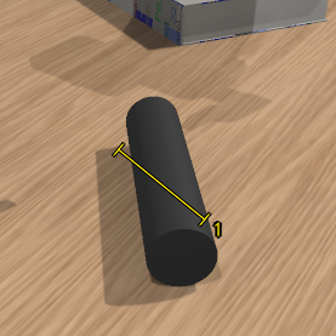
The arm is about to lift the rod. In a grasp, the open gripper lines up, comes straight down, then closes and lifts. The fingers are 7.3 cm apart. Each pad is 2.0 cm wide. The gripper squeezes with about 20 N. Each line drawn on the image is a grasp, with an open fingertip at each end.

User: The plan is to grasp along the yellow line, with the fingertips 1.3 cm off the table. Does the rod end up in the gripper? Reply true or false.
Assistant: false
